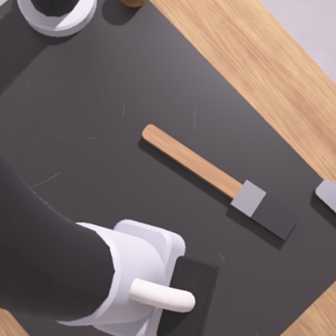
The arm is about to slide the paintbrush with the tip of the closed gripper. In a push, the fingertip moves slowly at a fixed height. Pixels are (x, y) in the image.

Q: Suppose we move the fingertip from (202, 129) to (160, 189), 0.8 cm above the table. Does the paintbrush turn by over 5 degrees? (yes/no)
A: yes
